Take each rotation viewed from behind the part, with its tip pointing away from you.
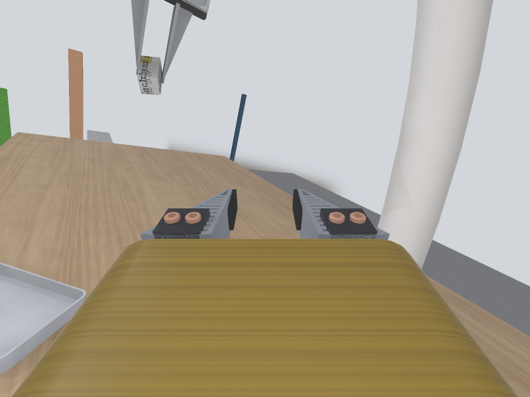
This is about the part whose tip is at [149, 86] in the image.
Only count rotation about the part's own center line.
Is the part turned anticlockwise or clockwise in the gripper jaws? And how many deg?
clockwise, 18°

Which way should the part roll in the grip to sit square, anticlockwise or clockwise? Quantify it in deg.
anticlockwise, 18°
